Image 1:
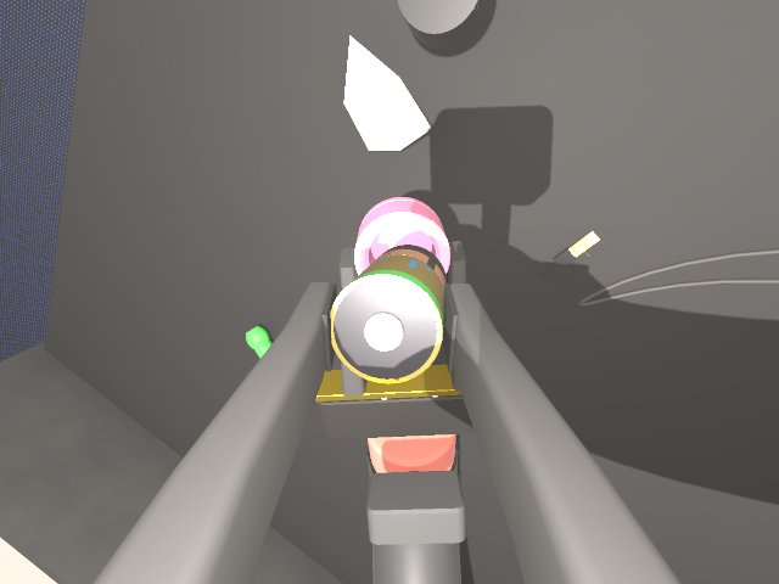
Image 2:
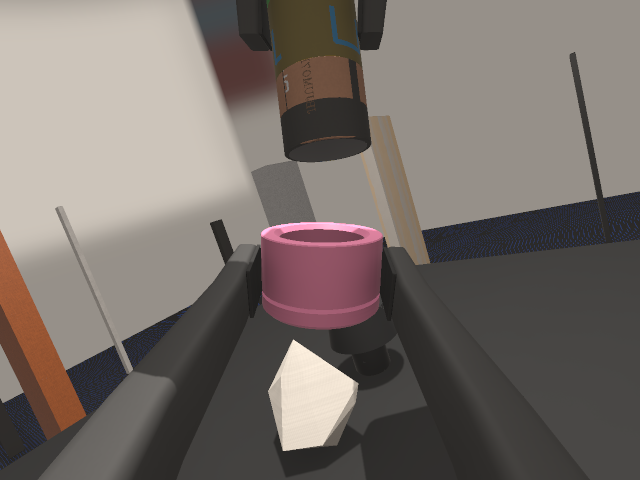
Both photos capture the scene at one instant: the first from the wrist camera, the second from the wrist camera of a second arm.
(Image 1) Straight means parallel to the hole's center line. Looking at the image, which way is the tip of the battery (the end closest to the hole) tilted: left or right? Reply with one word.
right

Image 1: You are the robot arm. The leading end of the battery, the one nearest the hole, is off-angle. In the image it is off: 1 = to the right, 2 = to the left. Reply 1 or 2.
1

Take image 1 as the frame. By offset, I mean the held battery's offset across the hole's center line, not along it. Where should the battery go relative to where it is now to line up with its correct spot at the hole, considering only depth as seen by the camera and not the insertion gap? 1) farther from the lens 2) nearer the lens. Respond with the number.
1

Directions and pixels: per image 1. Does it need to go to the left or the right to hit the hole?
left

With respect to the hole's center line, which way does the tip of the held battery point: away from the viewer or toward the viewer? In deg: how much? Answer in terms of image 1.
13° away

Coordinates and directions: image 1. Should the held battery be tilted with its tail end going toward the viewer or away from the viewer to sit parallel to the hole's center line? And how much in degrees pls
13° away
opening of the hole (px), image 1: (402, 259)
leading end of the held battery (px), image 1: (407, 283)
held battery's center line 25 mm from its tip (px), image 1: (400, 298)
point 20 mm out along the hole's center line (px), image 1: (403, 275)
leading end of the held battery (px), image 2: (327, 151)
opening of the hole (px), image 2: (321, 232)
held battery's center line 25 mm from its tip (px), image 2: (320, 86)
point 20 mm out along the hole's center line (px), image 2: (322, 180)
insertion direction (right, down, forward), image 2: [-0.02, 0.98, 0.22]
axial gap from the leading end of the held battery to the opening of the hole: 30.9 mm
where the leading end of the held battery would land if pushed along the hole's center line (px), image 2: (326, 231)
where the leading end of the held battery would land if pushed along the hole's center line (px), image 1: (405, 256)

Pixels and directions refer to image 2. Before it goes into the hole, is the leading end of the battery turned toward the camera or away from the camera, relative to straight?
toward

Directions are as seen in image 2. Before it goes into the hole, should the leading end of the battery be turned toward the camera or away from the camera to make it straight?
away
